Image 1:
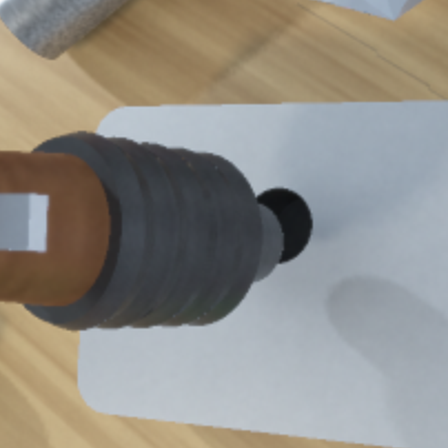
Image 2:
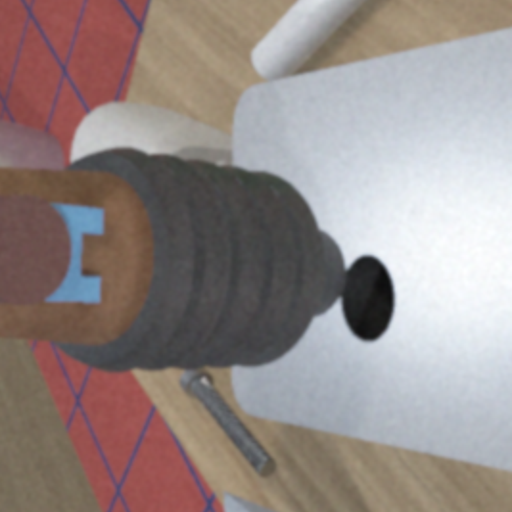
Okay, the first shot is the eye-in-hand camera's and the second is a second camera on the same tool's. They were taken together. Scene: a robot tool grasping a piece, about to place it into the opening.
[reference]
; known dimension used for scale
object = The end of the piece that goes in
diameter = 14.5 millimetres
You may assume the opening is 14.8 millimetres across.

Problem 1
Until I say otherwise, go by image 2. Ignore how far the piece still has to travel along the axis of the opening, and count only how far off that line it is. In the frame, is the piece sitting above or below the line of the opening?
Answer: Above
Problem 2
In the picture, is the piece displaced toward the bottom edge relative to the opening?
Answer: No
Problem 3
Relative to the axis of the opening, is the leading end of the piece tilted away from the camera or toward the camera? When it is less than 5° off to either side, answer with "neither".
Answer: away
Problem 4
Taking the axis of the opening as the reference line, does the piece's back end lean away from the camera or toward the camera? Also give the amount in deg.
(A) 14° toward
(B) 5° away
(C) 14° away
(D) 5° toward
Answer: A
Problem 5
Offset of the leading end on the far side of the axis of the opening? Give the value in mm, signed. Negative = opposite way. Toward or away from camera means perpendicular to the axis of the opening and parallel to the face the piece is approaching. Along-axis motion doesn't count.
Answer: 0
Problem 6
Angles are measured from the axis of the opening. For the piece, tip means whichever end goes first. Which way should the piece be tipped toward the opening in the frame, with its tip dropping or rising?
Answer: rising
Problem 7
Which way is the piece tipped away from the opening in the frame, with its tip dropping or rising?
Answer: dropping
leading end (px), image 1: x=253, y=242
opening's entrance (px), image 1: x=277, y=225
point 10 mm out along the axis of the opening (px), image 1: x=254, y=220
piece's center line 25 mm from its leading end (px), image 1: x=150, y=236
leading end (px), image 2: x=312, y=273
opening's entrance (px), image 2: x=367, y=298
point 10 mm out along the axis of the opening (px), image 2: x=318, y=299
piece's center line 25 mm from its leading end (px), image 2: x=197, y=265
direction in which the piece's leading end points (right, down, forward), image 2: [0.57, 0.02, 0.82]
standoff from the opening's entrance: 11 mm
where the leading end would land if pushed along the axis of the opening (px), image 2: x=365, y=273
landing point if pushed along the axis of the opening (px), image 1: x=278, y=247
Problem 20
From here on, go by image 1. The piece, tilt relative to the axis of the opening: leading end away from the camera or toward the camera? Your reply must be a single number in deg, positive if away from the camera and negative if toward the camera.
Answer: -14
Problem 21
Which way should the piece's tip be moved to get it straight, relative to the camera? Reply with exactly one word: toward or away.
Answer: away
